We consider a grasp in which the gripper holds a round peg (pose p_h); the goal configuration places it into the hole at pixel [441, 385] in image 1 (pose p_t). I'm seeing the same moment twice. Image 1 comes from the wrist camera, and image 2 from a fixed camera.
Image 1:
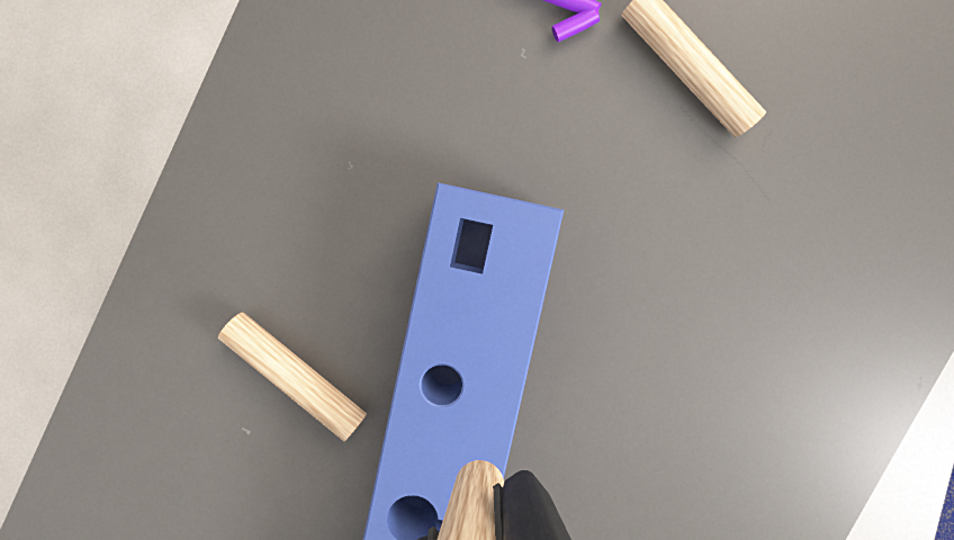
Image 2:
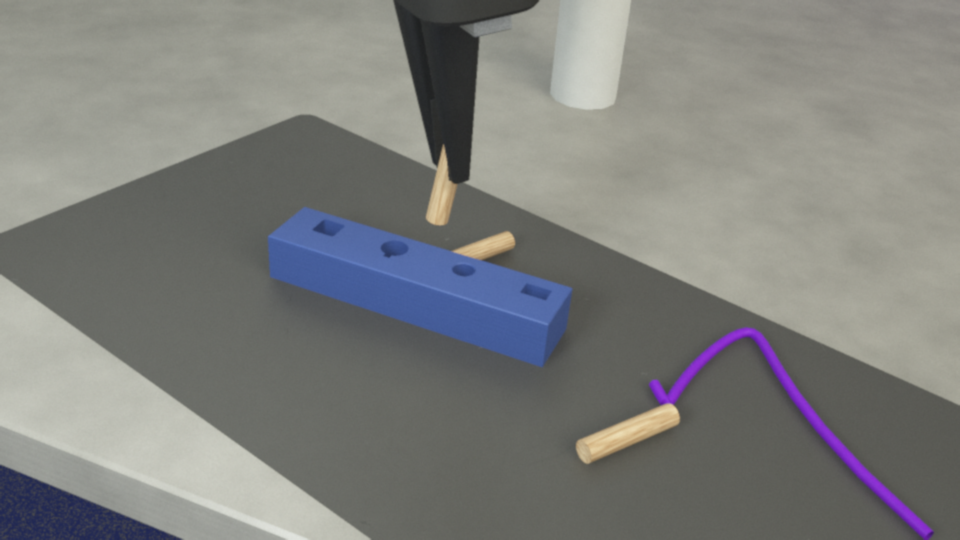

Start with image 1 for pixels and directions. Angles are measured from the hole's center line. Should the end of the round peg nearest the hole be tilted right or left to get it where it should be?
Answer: left
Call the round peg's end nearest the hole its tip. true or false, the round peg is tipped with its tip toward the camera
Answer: false
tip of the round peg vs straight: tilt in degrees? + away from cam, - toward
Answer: +9°
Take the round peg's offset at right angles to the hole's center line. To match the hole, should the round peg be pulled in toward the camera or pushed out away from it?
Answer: Pulled in
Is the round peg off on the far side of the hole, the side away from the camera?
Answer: Yes
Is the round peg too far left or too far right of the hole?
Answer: right
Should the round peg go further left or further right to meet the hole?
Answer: left
